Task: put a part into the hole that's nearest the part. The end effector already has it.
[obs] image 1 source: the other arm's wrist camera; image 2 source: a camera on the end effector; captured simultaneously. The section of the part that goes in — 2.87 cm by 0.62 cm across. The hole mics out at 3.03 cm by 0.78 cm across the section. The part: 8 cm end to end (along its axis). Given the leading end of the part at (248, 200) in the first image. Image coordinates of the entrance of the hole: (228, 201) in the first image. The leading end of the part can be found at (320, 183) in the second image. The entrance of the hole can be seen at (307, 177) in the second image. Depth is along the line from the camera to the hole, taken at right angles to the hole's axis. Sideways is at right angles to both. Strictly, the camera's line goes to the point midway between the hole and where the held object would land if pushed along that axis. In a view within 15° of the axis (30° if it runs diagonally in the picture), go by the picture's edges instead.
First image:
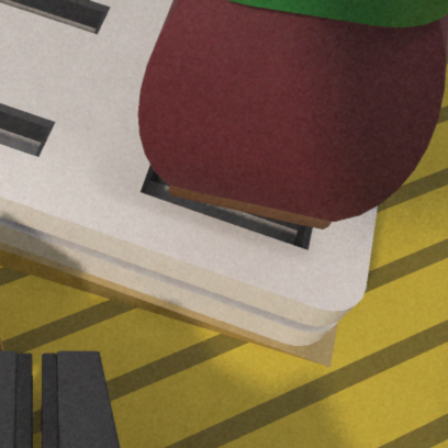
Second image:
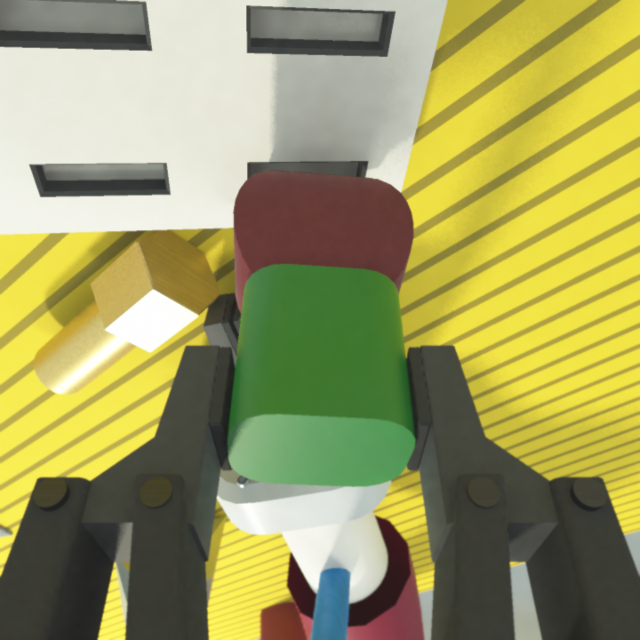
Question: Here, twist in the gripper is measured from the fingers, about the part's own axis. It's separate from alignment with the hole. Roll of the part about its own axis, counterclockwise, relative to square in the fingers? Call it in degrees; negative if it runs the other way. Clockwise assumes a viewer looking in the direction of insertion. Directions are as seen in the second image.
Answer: -5
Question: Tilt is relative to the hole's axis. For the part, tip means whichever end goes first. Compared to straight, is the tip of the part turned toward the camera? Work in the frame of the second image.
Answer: No
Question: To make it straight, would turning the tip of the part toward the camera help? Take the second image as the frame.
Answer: Yes
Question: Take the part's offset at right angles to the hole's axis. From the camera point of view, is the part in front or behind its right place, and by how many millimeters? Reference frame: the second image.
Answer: Behind, 1 mm
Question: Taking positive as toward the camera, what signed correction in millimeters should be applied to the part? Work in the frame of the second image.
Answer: +1 mm
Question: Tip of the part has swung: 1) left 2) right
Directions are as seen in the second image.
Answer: 2
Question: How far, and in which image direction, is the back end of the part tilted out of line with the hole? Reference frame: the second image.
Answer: 9° to the left
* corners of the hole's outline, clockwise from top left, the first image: (157, 160), (310, 212), (303, 244), (146, 190)
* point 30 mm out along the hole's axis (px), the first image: (297, 76)
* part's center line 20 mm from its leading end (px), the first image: (275, 116)
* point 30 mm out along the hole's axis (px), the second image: (326, 252)
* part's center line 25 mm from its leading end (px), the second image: (320, 244)
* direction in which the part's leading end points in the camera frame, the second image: [0.00, -0.74, 0.67]
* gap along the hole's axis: 2 mm
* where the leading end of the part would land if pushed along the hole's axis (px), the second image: (318, 178)
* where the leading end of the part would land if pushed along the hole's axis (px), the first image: (244, 208)
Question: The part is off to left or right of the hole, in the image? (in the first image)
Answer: Right
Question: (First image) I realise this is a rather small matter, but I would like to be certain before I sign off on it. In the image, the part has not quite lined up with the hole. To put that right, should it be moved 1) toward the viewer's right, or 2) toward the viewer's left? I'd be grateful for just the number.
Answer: 2
